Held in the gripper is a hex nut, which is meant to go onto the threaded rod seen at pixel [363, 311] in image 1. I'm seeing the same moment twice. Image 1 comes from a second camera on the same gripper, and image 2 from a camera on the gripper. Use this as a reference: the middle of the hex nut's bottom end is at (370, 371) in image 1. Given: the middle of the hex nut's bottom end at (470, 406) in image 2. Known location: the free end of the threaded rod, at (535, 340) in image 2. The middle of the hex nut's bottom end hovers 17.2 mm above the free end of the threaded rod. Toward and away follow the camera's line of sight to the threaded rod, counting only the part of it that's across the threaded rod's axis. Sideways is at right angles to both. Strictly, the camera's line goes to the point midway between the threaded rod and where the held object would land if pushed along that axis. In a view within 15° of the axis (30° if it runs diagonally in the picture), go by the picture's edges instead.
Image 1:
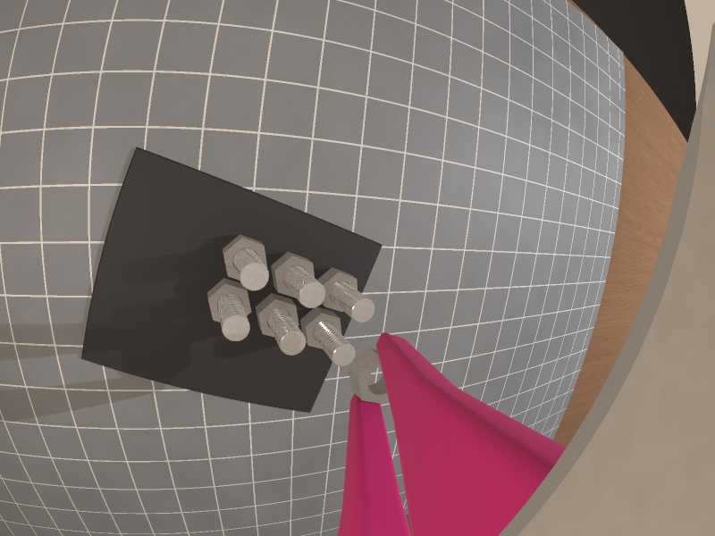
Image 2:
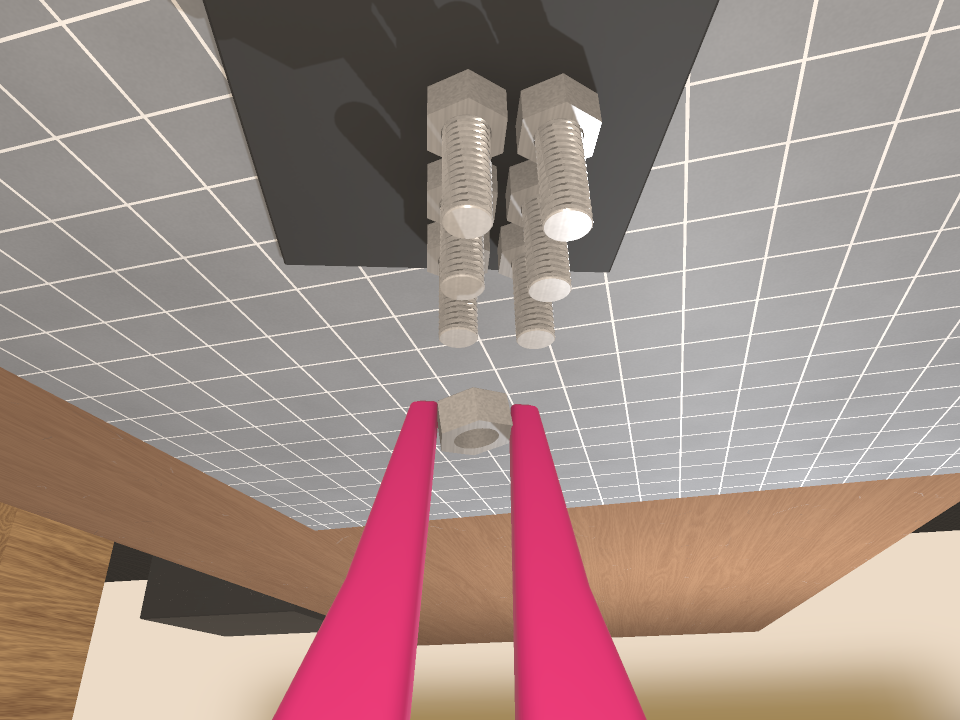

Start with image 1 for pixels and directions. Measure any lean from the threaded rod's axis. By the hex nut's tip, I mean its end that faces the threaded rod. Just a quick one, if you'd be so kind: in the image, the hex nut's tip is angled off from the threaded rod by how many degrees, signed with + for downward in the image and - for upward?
+5.4°

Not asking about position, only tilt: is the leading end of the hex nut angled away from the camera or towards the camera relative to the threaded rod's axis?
Away

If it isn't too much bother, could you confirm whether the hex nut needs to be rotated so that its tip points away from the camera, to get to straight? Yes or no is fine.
No
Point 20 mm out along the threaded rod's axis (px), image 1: (389, 332)
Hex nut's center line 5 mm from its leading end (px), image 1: (377, 376)
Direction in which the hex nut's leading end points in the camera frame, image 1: [-0.37, -0.09, 0.92]
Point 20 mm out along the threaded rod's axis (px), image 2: (540, 414)
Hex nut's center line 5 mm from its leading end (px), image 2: (474, 425)
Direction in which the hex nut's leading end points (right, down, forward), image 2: [-0.16, -0.84, 0.52]
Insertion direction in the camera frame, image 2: [-0.02, -0.88, 0.47]
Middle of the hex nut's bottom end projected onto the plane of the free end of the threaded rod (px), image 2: (470, 342)
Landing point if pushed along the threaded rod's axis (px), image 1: (350, 350)
